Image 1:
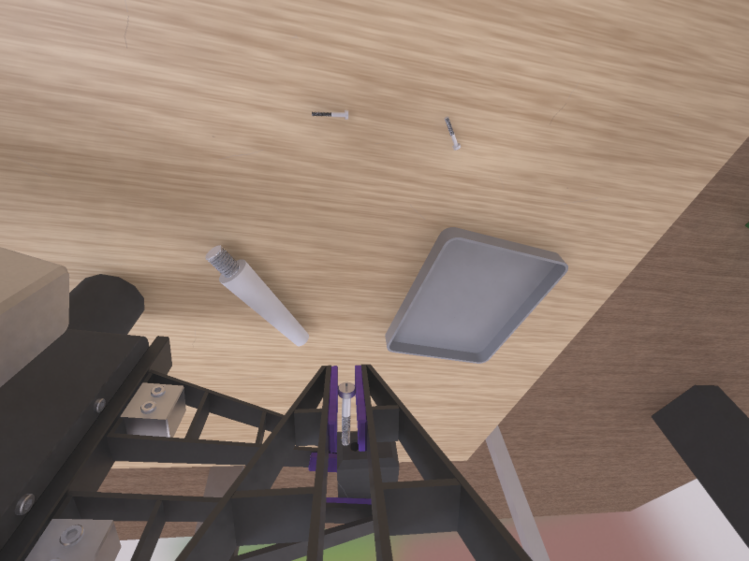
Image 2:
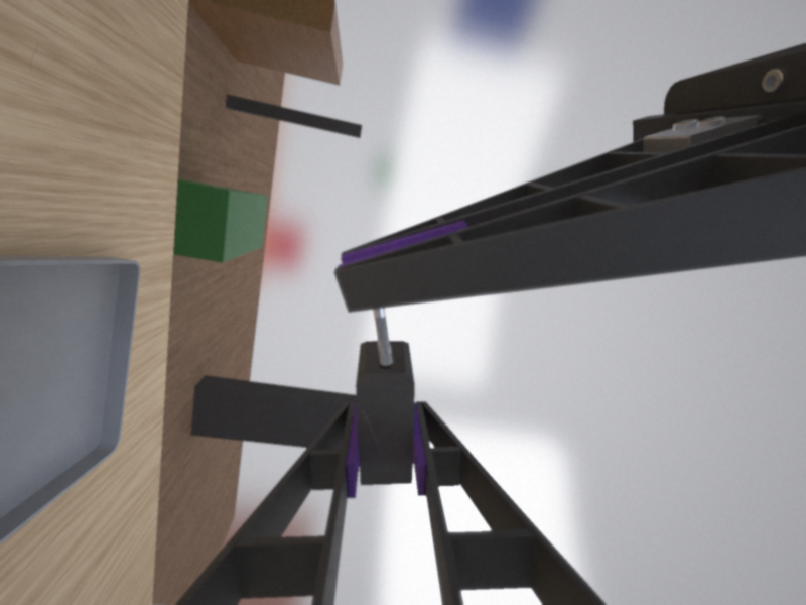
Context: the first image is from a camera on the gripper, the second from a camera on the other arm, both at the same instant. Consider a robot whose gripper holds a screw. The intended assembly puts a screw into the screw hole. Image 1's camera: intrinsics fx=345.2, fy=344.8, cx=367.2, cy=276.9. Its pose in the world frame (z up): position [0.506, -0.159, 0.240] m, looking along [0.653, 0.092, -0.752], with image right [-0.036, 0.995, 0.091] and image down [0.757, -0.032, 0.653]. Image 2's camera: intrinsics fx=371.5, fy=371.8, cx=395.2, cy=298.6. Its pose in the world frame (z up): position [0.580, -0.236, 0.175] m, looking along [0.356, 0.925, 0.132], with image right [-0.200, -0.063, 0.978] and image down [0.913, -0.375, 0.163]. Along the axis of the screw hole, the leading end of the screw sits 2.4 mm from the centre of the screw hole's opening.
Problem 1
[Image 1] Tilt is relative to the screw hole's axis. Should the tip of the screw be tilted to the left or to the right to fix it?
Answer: The tip should be tilted to the right.

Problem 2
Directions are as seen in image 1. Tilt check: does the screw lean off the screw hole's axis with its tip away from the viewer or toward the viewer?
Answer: toward

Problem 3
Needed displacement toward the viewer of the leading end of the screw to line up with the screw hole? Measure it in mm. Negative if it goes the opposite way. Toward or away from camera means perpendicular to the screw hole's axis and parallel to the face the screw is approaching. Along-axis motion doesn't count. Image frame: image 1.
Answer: -0.3
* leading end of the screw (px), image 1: [345, 442]
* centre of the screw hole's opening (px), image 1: [354, 445]
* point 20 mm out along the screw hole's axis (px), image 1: [354, 405]
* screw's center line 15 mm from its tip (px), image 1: [346, 408]
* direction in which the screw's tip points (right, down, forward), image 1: [-0.04, 0.92, 0.38]
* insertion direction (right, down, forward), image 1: [-0.02, 0.87, 0.49]
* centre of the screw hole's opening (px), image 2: [385, 364]
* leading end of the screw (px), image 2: [386, 362]
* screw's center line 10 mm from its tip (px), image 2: [381, 325]
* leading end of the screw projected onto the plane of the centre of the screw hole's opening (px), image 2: [386, 370]
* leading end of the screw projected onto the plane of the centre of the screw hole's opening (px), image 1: [345, 446]

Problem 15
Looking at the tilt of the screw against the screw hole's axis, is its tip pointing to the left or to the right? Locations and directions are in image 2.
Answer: right

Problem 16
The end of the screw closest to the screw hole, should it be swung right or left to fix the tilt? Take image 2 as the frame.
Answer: It should be swung left.

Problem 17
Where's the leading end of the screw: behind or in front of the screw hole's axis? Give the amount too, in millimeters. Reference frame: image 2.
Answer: 3.2 mm in front
